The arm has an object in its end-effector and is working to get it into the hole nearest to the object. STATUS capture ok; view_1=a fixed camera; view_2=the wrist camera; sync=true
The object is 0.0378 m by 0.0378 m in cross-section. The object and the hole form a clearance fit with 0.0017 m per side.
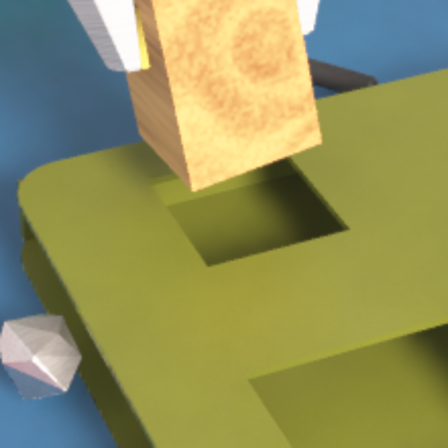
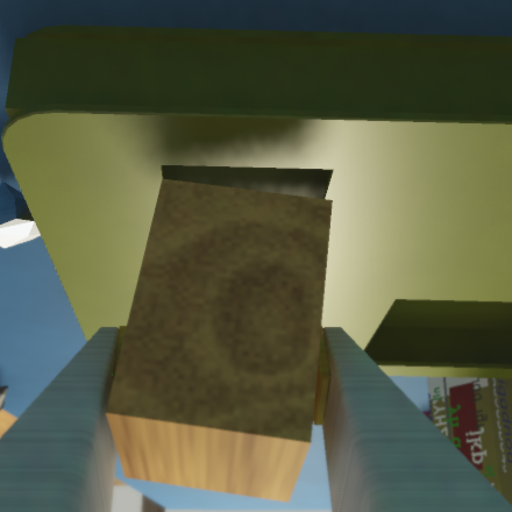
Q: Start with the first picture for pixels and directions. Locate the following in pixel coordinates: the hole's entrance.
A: (246, 204)
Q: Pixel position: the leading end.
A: (228, 138)
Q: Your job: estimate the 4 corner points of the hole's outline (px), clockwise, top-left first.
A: (147, 180), (281, 147), (350, 229), (207, 267)
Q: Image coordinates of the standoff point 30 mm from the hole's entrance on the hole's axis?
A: (248, 111)
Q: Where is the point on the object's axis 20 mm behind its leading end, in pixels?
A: (215, 74)
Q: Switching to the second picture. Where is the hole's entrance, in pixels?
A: (242, 211)
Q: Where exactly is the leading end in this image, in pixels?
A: (242, 241)
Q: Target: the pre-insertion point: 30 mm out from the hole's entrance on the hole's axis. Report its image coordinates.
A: (242, 316)
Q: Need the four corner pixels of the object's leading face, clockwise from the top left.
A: (162, 178), (332, 200), (309, 293), (169, 274)
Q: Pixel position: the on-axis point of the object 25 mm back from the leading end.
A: (228, 329)
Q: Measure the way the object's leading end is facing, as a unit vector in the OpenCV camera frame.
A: [0.15, -0.86, 0.48]
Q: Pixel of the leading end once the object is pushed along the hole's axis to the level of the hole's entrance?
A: (242, 188)
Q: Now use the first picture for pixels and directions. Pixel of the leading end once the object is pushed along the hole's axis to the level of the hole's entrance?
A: (227, 182)
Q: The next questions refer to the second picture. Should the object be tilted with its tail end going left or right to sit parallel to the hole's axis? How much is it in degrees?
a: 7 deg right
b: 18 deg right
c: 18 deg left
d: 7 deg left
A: a
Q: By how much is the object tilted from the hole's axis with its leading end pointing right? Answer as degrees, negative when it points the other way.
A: 7
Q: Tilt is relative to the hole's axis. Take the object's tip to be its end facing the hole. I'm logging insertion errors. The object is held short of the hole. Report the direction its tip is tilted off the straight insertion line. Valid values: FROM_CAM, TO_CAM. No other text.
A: FROM_CAM
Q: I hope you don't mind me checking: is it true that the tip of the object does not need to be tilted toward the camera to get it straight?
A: No
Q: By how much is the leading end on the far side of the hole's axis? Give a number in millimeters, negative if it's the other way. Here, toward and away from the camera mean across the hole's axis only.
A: -11
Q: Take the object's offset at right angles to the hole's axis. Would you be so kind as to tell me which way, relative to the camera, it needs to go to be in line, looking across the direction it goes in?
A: Away from the camera
